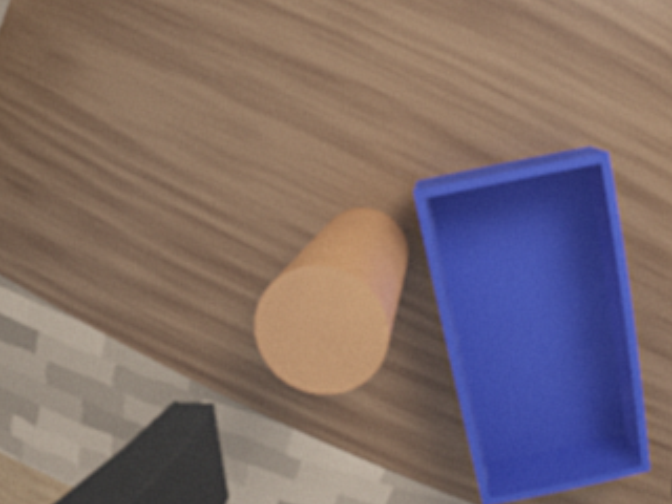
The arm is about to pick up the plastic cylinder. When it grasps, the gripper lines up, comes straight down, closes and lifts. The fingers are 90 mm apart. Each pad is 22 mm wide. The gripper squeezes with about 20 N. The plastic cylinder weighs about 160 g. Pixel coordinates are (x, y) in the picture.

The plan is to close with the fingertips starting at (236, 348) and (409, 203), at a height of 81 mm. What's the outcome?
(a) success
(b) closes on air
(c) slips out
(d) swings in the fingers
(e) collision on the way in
a
